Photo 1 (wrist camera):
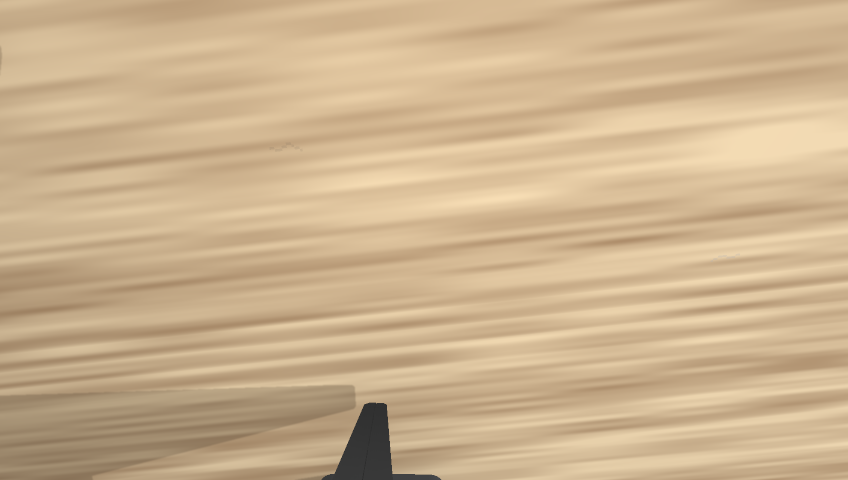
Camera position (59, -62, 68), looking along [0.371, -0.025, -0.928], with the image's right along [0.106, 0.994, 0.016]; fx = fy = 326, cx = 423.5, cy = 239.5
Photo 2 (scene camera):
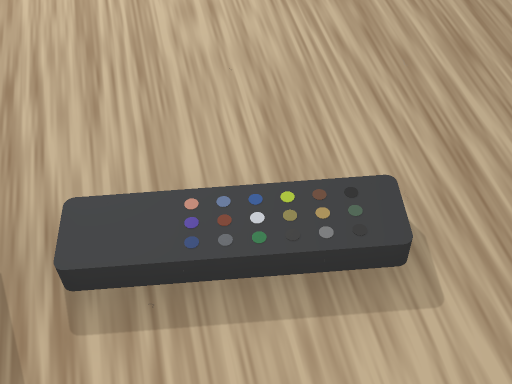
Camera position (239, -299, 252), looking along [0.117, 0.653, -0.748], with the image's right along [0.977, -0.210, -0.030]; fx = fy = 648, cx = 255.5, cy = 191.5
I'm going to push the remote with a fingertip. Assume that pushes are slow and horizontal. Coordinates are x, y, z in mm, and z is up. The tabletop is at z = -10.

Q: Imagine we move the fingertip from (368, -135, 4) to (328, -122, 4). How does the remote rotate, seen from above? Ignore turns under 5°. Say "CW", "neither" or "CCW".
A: neither
